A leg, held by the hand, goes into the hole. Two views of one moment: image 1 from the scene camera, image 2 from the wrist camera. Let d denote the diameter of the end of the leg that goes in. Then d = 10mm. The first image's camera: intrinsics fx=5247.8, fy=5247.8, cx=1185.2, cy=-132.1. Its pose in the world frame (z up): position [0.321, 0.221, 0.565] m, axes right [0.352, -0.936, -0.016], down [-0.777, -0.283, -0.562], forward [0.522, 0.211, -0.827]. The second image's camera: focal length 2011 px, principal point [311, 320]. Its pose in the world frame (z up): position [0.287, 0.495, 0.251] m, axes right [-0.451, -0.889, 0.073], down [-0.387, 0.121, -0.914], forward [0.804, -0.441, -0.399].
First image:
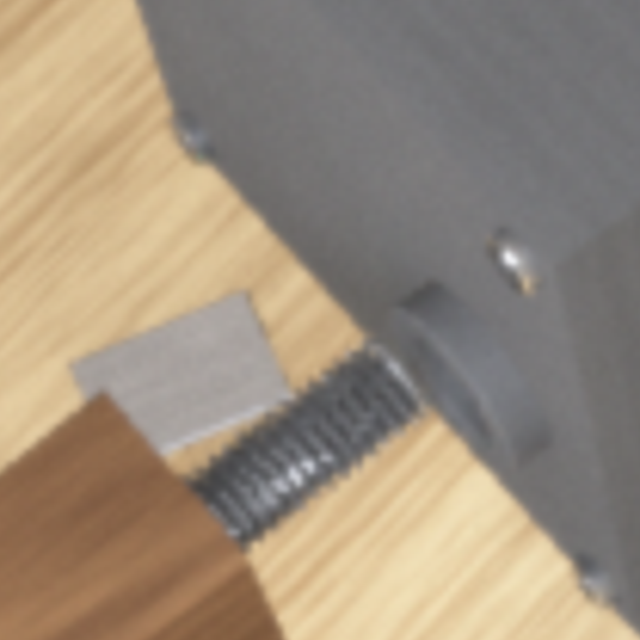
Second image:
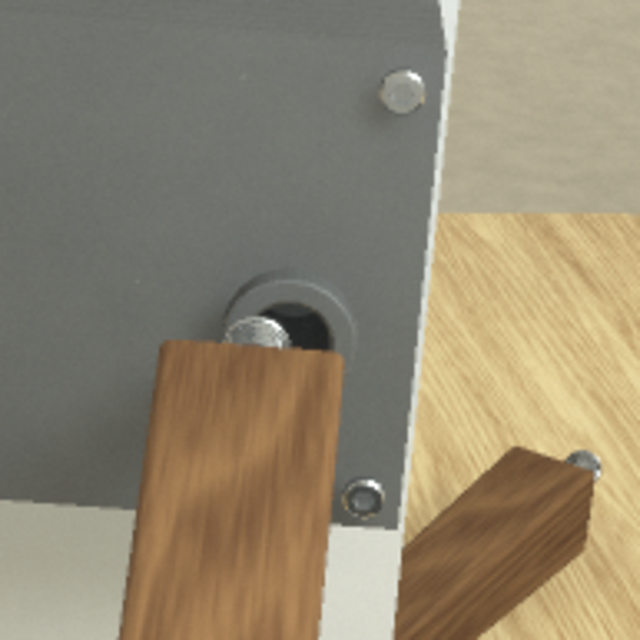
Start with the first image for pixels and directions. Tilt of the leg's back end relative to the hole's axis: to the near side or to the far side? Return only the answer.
Far side
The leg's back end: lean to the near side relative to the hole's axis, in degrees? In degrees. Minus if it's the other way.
-2
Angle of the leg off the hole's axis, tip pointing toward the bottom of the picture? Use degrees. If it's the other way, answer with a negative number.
-1
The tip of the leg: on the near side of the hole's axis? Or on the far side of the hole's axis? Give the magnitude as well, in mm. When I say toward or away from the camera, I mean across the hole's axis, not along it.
Far side, 1.9 mm
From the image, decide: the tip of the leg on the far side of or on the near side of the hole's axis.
Far side
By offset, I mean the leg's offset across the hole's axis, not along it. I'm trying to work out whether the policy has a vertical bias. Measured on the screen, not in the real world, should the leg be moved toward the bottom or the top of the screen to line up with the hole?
Bottom
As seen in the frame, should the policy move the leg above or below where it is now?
Below
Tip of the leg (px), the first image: [399, 376]
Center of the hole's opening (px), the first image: [450, 392]
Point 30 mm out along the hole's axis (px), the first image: [184, 586]
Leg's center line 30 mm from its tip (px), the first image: [135, 574]
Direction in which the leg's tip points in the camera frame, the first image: [0.75, -0.57, 0.32]
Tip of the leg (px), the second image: [256, 347]
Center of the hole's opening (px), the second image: [288, 343]
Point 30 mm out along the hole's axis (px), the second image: [281, 441]
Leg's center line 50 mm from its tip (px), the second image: [233, 541]
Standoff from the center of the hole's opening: 2.5 mm
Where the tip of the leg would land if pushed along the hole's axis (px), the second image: [257, 340]
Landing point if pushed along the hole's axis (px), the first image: [421, 360]
